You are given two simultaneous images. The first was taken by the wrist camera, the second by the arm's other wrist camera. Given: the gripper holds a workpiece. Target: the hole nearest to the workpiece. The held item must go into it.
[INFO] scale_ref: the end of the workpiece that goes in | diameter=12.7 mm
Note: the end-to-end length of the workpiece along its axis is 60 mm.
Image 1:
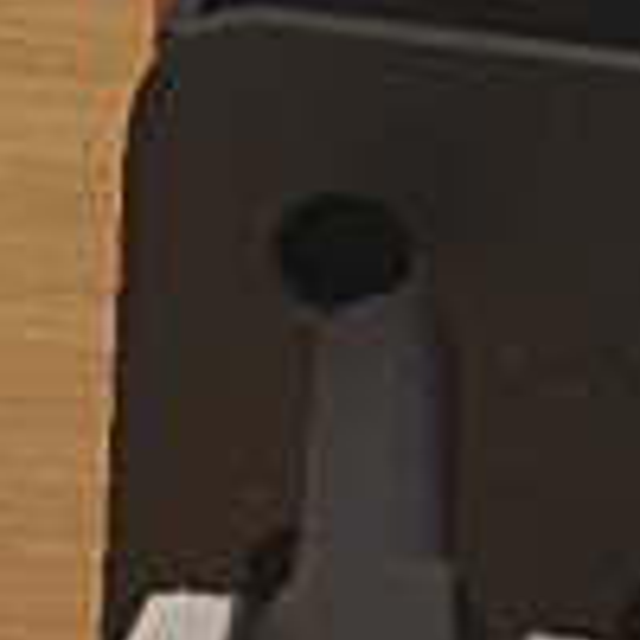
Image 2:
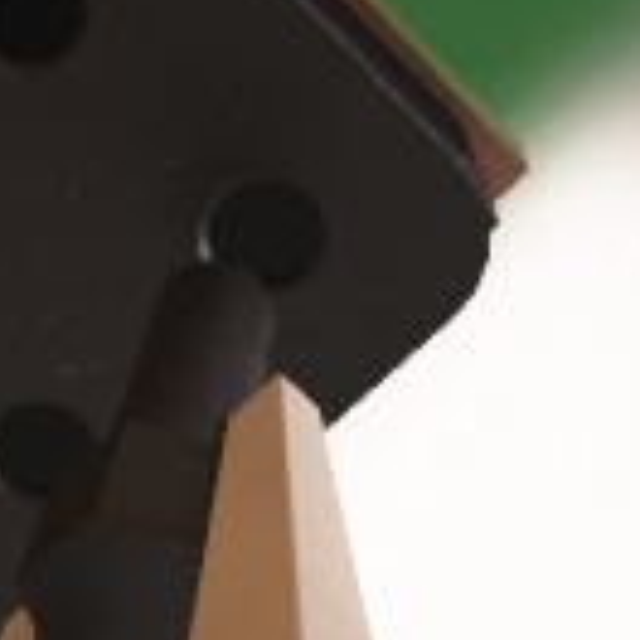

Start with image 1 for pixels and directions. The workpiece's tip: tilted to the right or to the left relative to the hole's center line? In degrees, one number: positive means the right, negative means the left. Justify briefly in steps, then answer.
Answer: Tip at (388, 357)
30 mm back along its center line: (379, 541)
If it were straight, that would be at (364, 530)
The difference has a component of 16.5 px to the right
At about 12.53 px/mm, that's 16.5 / 12.53 = 1.3 mm
Its back end leans asin(1.3 / 30) = 2° that way, so its tip points to the left
=> -2

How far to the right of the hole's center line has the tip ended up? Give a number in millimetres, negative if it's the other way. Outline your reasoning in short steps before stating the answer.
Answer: Tip at (388, 357), hole at (344, 263)
Gap along the axis ≈ 15.7 mm
Pushed straight in, it lands at (399, 281)
Its miss has a component of 57.9 px to the right
Scale that way ≈ 10.58 px/mm
Offset = 57.9 / 10.58 = 5.5 mm
=> +5.5

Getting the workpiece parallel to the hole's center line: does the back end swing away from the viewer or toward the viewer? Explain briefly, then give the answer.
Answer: If it were straight, the workpiece would be seen about 27° from end-on
It's seen about 29° from end-on
Its back end leans 29 - 27 = 2° away from the viewer, so its tip points toward the viewer
=> Toward
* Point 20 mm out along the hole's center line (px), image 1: (325, 360)
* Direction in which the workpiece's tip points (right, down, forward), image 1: [0.03, -0.59, 0.81]
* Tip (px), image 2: (214, 316)
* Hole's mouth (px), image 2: (262, 239)
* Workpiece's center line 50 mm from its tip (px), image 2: (151, 550)
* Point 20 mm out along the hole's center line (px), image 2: (256, 305)
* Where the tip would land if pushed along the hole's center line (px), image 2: (222, 264)

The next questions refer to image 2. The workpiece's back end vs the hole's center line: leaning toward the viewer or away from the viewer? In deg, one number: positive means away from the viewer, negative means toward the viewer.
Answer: +1
